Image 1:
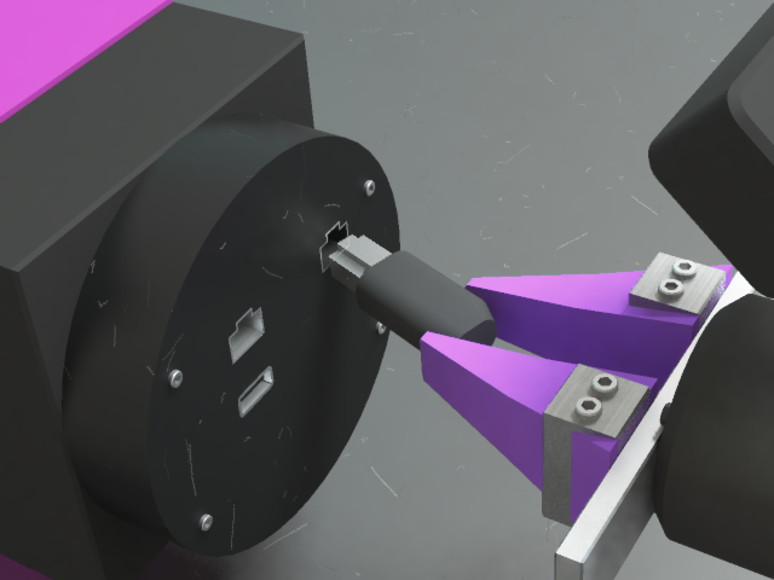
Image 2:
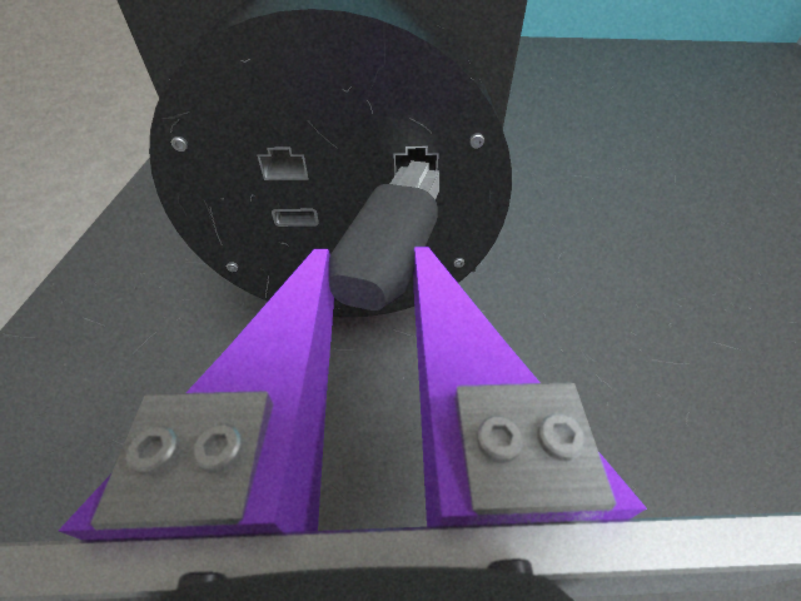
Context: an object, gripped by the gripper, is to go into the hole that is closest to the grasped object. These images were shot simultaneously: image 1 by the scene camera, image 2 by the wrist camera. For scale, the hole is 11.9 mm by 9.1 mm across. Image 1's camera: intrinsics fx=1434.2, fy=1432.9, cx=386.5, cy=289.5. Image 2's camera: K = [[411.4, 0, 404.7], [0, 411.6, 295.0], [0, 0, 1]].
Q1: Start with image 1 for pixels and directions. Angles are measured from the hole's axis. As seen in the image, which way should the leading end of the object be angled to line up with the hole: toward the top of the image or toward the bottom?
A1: bottom

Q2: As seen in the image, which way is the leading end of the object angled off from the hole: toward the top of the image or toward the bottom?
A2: top

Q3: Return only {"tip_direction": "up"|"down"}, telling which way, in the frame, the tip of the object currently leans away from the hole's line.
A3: {"tip_direction": "up"}

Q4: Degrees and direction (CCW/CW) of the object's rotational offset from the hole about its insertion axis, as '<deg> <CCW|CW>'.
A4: 3 CCW

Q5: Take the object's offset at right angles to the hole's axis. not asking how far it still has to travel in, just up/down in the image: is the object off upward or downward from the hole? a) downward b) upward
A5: a

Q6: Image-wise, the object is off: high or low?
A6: Low

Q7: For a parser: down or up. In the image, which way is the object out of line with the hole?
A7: down

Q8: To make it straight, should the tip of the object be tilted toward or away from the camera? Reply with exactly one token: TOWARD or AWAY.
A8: TOWARD

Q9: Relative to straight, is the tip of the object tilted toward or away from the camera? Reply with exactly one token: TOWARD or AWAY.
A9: AWAY

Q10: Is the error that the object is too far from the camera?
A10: Yes

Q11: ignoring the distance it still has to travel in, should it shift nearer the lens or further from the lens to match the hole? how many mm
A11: nearer the lens, 3 mm
